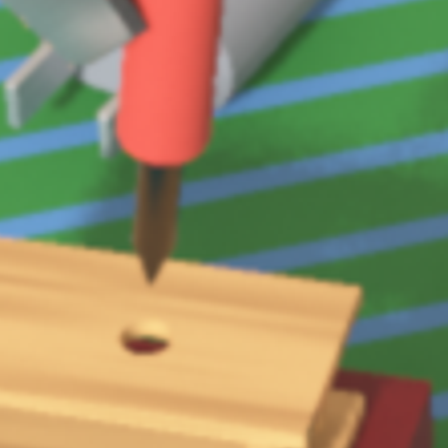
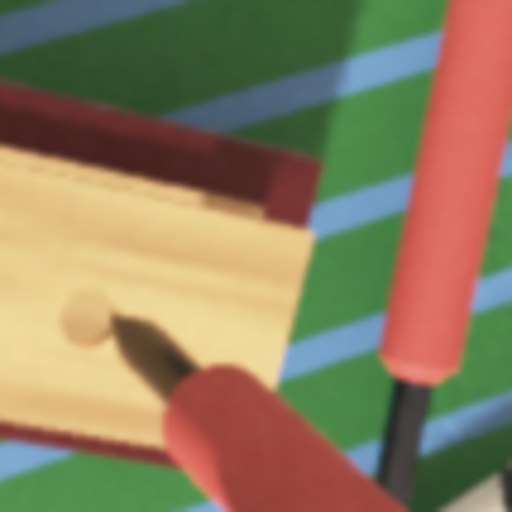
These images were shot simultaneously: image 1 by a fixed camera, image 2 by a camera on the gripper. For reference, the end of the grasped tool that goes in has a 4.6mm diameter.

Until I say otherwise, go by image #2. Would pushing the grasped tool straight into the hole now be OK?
Not yet. Tilt the grasped tool's rear end 6° left and 9° up in the image, pivoting on its leading end. Shift the grasped tool 1 mm left and 1 mm down in the image. Then slide it straight in.

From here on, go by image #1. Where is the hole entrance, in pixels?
(146, 337)

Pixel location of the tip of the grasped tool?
(150, 283)

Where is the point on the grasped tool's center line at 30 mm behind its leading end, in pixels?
(167, 86)

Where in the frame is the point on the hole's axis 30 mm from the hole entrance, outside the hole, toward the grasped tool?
(130, 113)

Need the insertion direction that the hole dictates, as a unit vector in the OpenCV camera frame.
[0.10, 0.73, 0.67]

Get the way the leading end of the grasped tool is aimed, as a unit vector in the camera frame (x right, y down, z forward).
[0.00, 0.62, 0.78]

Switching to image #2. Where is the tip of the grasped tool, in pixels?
(113, 315)

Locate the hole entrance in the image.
(89, 317)

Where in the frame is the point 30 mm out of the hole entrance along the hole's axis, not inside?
(177, 397)

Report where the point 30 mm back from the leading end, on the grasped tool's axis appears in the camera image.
(247, 448)

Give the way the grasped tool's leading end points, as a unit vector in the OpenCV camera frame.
[-0.46, -0.36, 0.81]

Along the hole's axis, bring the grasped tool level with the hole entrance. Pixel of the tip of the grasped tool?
(97, 301)

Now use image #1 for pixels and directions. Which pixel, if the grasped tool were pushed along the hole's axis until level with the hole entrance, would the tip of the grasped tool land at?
(153, 328)

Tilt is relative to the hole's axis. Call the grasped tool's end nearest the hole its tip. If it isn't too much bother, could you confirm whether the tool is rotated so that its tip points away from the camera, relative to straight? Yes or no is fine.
Yes

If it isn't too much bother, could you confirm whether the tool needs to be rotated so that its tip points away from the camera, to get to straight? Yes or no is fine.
No
